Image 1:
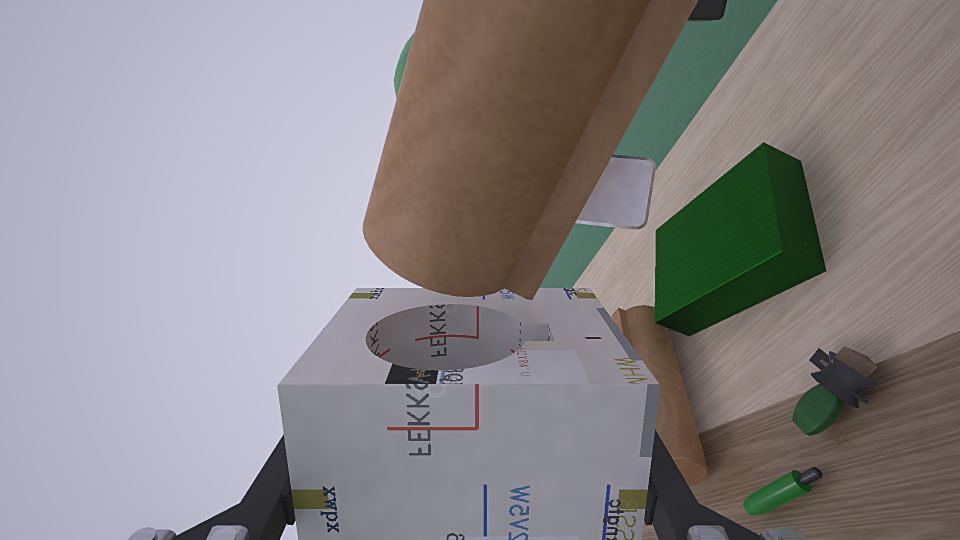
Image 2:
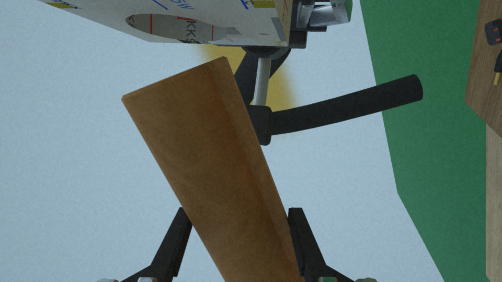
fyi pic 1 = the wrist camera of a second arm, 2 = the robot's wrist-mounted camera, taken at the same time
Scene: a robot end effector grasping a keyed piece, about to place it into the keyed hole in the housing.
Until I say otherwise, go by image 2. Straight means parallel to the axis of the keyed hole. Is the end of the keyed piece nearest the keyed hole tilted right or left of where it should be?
left
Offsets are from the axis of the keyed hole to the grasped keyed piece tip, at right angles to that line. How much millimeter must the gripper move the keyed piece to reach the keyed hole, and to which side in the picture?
4.4 mm to the right
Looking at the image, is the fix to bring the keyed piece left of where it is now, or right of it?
The fix is to bring it right.
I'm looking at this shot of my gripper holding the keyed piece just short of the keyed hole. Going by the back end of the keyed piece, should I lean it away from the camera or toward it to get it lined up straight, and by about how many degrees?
Toward the camera, 4°
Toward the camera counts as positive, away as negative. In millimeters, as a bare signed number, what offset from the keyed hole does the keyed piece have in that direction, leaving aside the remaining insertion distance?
4.1
